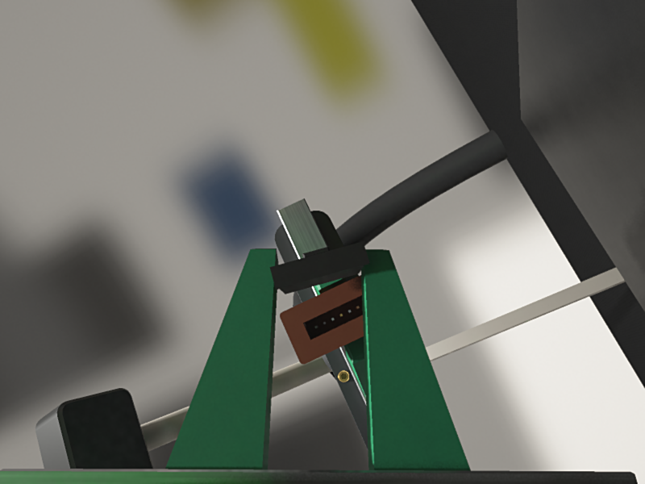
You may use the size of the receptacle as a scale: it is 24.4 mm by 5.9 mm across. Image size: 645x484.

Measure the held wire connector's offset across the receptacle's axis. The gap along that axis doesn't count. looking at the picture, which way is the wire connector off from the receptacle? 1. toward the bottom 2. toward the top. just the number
2

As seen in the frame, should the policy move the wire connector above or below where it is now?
Below

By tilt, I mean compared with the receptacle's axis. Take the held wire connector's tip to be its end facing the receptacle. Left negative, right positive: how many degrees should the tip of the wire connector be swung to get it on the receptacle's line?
1.9°

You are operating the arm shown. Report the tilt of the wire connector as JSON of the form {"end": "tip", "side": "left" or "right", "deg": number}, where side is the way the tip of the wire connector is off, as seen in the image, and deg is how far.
{"end": "tip", "side": "left", "deg": 1.9}

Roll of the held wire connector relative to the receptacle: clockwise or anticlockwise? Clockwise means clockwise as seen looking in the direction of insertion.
Clockwise

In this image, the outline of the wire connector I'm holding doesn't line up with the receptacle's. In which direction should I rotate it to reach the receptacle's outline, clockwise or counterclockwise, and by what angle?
Counterclockwise, 9.3°.

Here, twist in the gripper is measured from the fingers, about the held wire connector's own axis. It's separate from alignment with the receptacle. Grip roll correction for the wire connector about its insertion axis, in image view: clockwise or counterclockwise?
clockwise

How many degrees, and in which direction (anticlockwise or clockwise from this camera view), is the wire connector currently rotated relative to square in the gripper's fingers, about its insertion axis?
16.1°, anticlockwise

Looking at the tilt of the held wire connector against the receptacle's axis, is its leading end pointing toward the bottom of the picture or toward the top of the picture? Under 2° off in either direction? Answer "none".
none
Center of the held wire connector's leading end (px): [319, 275]
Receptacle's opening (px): [341, 315]
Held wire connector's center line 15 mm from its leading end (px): [319, 269]
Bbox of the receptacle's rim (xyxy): [302, 290, 379, 340]
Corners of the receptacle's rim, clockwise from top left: [302, 322], [371, 290], [379, 307], [310, 340]
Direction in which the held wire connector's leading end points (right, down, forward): [-0.01, 0.18, 0.98]
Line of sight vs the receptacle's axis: 1.0°

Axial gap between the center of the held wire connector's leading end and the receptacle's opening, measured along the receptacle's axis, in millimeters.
Unclear from nearly end-on: probably 0 to 14 mm. A look from the side would help.
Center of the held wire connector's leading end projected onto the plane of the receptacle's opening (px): [320, 277]
